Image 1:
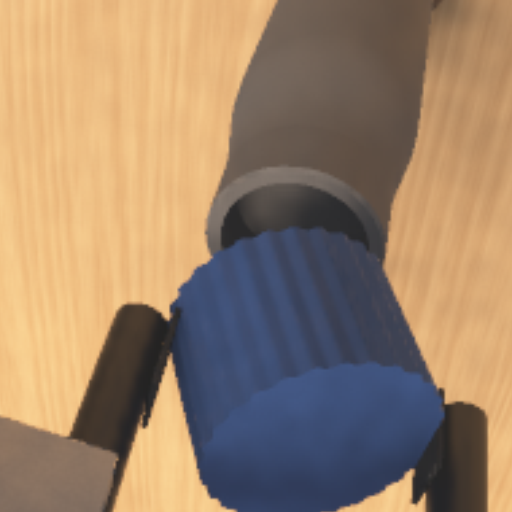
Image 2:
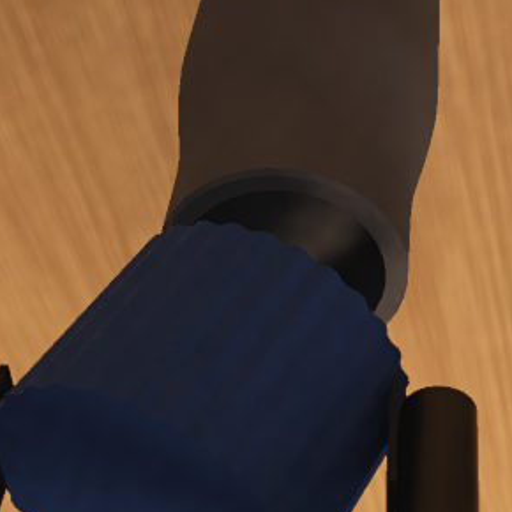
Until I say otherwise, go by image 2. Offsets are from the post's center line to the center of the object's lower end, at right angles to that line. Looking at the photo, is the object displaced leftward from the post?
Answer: Yes
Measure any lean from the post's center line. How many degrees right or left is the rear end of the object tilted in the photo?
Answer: 22° left.
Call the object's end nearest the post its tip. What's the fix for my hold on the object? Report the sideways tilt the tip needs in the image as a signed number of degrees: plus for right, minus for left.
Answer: -22°
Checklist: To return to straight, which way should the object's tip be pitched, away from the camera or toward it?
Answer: The tip should be pitched 6° away from the camera.
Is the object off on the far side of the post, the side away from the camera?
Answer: No
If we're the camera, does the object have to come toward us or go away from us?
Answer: away from us
